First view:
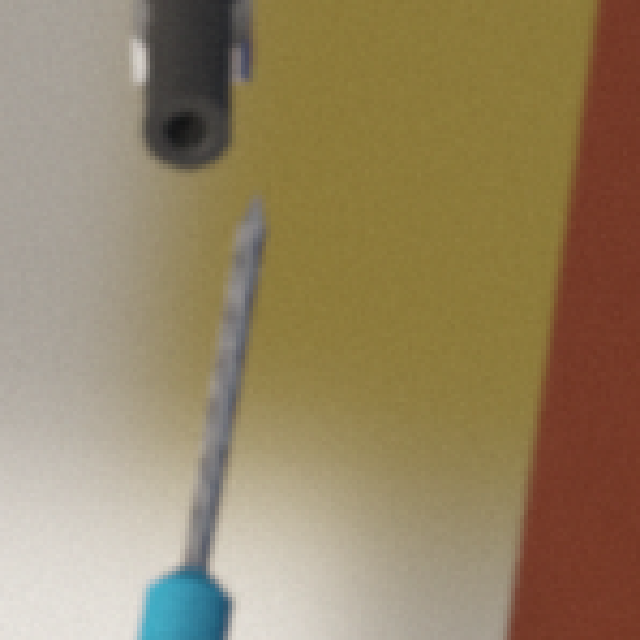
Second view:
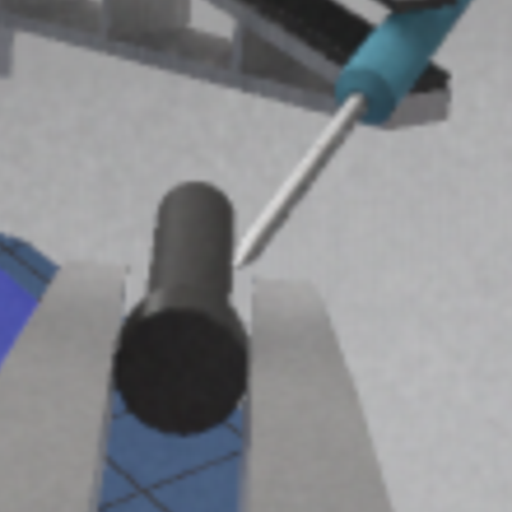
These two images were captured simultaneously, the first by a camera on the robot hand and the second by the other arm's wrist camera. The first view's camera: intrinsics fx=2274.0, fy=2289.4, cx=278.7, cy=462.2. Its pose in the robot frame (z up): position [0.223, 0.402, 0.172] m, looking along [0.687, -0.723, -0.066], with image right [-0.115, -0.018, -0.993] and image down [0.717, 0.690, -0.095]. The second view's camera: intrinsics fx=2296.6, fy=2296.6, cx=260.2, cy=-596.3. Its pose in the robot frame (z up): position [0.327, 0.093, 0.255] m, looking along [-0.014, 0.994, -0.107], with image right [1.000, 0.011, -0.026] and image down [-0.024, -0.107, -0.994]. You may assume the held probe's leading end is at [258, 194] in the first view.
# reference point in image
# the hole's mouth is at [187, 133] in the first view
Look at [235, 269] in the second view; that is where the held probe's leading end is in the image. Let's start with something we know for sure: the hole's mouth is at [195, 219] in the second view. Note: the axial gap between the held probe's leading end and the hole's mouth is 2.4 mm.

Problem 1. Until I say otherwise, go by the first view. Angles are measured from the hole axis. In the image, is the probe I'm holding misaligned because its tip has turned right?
Yes
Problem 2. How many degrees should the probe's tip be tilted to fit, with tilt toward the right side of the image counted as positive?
-8.6°
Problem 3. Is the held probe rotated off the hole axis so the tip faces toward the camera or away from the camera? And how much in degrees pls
21.7 degrees toward
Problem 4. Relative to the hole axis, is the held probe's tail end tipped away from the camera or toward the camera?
away
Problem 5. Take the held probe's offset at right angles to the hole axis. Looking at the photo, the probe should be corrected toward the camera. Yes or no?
Yes
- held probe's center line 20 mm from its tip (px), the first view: [215, 448]
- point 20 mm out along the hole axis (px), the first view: [183, 317]
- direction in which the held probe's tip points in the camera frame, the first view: [0.14, -0.90, 0.41]
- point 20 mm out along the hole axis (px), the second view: [204, 124]
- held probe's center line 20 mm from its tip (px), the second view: [323, 151]
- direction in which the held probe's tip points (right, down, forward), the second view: [-0.39, 0.19, -0.90]
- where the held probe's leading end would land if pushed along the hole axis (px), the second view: [234, 282]
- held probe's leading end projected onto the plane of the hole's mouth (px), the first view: [257, 174]
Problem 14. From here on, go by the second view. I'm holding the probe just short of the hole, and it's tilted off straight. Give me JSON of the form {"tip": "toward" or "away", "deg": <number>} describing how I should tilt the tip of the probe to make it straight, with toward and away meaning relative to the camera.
{"tip": "toward", "deg": 9.3}
